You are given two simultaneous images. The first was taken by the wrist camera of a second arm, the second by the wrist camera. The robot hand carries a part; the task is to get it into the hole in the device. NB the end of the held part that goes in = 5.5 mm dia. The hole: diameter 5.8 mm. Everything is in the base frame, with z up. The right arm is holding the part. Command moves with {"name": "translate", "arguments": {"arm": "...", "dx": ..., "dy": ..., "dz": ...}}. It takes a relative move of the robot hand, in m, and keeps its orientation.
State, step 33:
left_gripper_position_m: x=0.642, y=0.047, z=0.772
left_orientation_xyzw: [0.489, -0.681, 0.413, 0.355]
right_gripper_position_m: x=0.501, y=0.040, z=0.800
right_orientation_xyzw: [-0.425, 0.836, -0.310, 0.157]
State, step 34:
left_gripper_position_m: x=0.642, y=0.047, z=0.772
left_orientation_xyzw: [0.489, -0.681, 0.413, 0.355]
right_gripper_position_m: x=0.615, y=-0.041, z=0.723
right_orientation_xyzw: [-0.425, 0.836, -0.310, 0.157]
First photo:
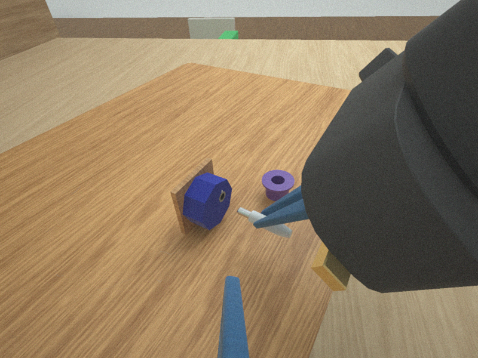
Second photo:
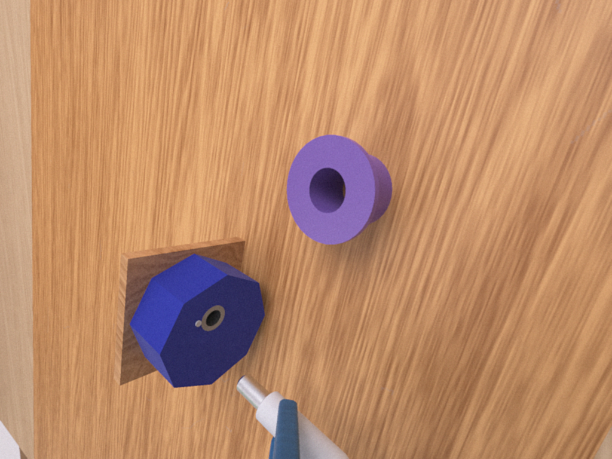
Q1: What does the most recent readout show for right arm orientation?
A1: [-0.425, 0.836, -0.310, 0.157]
